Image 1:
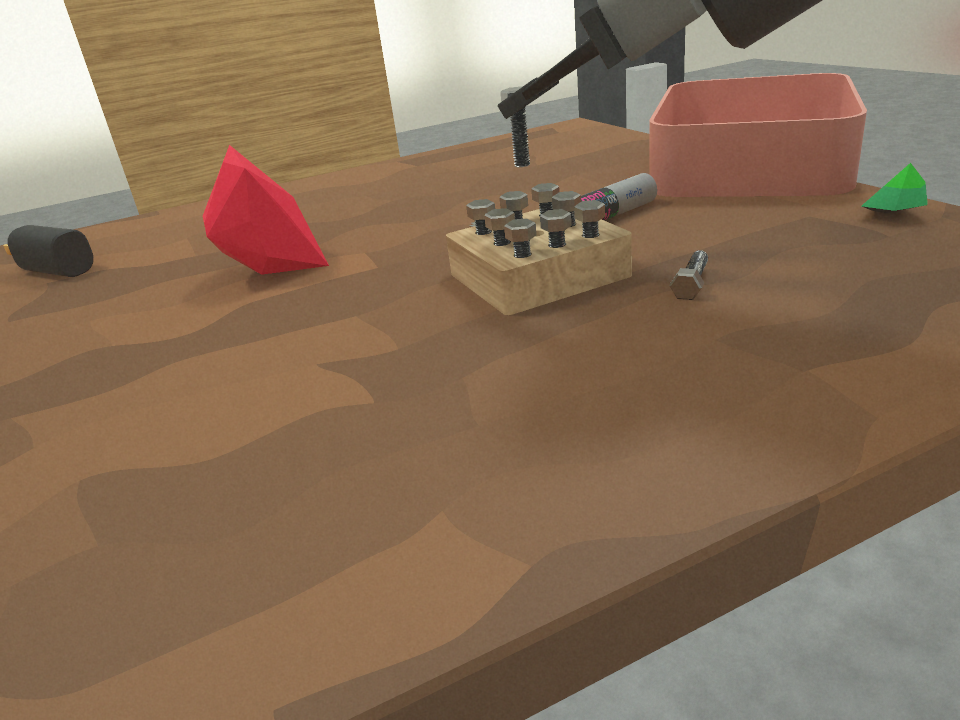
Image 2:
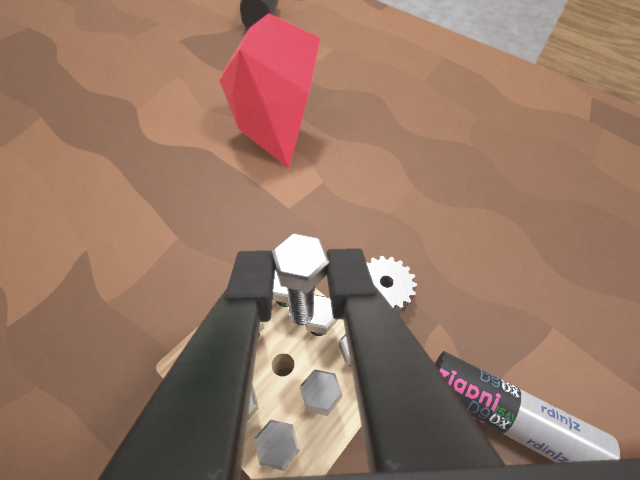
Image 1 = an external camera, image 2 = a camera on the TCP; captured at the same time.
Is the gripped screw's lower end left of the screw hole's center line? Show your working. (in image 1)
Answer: Tip at x=522, y=165, screw hole at x=535, y=233
Gap along the axis ≈ 31.7 mm
Pushed straight in, it lands at x=527, y=227
Its miss has a component of 7.5 px left
Scale that way ≈ 2.0 px/mm
Offset = 7.5 / 2.0 = 3.8 mm
=> Yes
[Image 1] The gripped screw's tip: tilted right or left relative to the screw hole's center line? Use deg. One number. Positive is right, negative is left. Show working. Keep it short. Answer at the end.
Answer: Tip at x=522, y=165
30 mm back along its center line: x=516, y=101
If it were straight, that would be at x=516, y=101
The difference has a component of 0.3 px left
At about 2.15 px/mm, that's 0.3 / 2.15 = 0.1 mm
Its rear end leans asin(0.1 / 30) = 0° that way
=> 0
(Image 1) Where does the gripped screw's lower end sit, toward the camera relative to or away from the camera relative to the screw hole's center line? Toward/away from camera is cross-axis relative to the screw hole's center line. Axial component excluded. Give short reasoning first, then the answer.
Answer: Image 1: tip at x=522, y=165, screw hole at x=535, y=233
Image 2: tip at x=301, y=314, screw hole at x=283, y=364
Let g be the gap along the axis, d the offset away from image 1's camera, and s the offset to the right in image 1
s ≈ -3.8 mm
In image 1 it looks 33.1 mm out along the axis: 0.94 g + 0.33 d = 33.1
In image 2 it looks 9.1 mm across the axis (right is positive): 1.0 d + 0.1 s = 9.1
Solving: g = 31.9 mm, d = 9.5 mm
=> Away
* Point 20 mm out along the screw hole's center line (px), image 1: x=532, y=193
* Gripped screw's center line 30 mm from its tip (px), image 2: x=300, y=265
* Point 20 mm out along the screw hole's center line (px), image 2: x=279, y=347
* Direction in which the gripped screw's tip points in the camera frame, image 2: [-0.03, 0.57, 0.82]
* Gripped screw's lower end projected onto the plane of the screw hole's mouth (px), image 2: x=303, y=346
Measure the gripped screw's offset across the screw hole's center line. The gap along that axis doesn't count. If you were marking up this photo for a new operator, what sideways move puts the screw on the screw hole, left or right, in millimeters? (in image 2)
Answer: Left, 8.6 mm
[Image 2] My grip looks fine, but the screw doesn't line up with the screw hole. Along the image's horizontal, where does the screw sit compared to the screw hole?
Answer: To the right of it.
